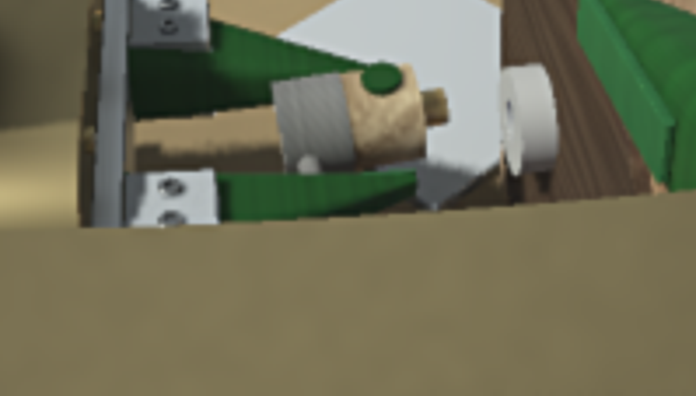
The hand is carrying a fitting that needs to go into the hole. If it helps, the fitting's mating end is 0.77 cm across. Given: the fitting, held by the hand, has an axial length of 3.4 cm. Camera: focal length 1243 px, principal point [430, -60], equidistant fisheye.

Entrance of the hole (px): [509, 121]
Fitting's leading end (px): [445, 105]
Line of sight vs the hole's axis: 79°
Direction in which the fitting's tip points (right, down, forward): [0.98, -0.15, 0.16]
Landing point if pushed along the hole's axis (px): [496, 100]
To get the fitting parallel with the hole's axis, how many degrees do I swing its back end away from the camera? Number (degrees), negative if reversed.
1
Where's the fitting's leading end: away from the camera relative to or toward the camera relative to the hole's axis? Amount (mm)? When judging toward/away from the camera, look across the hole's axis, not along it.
Can't tell exactly from this view: probably between 1.0 mm away and 16.0 mm away. A closer look or another angle would help.
